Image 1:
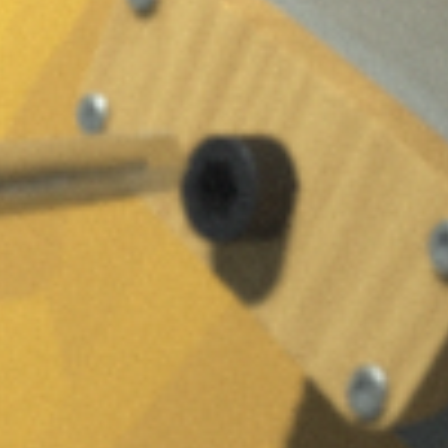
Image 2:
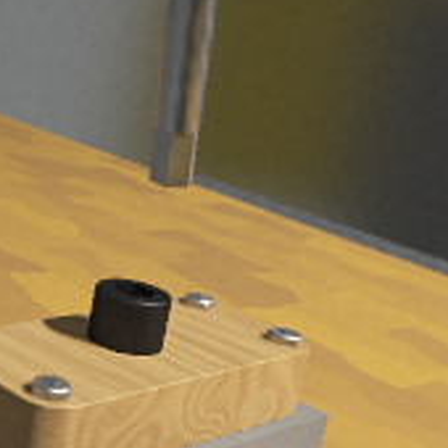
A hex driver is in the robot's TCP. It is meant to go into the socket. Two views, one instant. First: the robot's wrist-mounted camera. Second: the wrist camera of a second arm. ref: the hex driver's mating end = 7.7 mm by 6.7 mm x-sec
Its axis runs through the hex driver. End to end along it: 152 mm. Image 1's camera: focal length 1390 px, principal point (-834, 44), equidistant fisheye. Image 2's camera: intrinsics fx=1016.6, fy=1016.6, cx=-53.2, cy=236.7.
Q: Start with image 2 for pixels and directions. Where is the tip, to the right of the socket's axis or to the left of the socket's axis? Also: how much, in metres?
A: Right, 0.0027 m

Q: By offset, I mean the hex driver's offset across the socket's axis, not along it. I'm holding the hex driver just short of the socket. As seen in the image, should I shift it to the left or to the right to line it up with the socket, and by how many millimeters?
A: To the left, 2.7 mm

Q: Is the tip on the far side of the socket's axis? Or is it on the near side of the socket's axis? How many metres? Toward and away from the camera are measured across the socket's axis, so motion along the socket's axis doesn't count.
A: Near side, 0.0110 m

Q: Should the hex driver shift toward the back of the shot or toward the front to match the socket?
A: Toward the back

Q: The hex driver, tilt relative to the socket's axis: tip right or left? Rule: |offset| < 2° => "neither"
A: Right

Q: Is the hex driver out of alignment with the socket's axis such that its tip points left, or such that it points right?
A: Right

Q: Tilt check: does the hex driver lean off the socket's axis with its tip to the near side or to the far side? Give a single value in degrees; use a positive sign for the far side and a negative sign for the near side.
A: 10

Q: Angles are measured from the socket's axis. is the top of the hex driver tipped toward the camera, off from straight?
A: yes
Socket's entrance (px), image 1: (216, 189)
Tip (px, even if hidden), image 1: (163, 161)
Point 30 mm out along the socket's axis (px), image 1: (65, 192)
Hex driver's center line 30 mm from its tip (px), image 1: (19, 177)
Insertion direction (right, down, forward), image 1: [0.99, 0.04, 0.12]
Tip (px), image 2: (170, 182)
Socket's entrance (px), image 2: (133, 290)
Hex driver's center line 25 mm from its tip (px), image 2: (186, 37)
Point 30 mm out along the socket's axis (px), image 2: (163, 133)
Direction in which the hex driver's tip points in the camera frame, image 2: [-0.02, 0.91, 0.41]
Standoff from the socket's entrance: 0.0234 m
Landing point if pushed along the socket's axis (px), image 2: (145, 310)
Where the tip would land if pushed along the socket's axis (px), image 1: (276, 160)

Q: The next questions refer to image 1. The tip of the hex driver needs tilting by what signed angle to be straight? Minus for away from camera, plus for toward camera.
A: +11°
